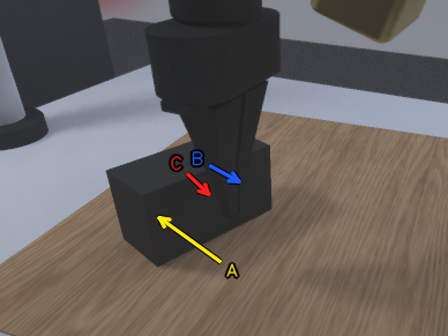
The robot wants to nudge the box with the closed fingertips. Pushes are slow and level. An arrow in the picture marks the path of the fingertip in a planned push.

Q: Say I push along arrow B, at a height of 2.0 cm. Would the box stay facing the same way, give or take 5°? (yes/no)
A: no
